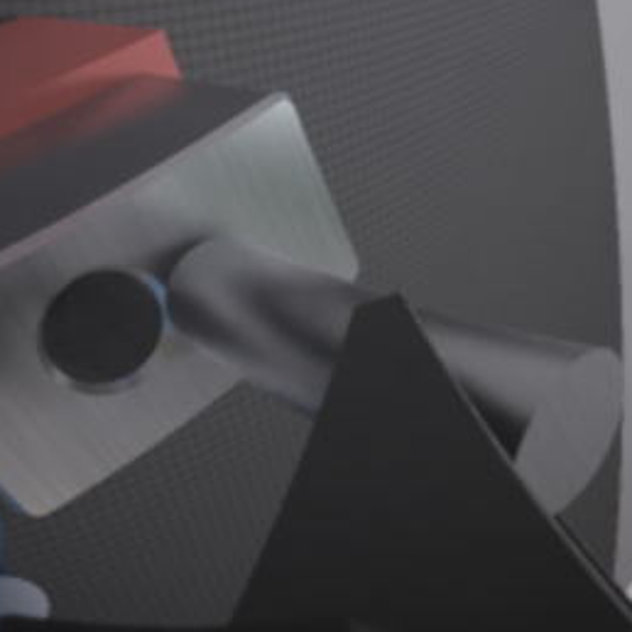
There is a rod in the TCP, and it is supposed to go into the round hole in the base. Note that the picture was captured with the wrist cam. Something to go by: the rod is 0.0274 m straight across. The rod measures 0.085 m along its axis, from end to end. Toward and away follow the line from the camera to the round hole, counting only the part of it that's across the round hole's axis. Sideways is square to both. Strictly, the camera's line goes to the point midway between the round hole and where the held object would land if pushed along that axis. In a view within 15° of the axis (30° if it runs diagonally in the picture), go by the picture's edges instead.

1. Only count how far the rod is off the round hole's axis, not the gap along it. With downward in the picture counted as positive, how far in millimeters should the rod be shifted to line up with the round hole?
+21.2 mm
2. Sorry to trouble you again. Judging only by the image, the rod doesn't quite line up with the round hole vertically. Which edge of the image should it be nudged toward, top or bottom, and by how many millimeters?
Bottom, 21.2 mm
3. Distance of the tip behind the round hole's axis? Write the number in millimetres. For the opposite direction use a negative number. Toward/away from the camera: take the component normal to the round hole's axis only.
15.2
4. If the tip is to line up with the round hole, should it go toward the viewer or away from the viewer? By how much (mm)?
Toward, 15.2 mm
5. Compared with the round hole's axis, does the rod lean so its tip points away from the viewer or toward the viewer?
Away
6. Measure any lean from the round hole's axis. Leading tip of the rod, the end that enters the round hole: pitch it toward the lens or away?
Toward the lens
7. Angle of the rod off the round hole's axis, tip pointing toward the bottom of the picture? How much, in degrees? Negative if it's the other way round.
-3
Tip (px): (222, 292)
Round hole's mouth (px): (109, 332)
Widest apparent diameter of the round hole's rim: 126 px
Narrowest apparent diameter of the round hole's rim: 111 px
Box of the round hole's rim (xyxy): [46, 273, 167, 387]
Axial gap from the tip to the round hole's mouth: 4.2 mm
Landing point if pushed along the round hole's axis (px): (210, 287)
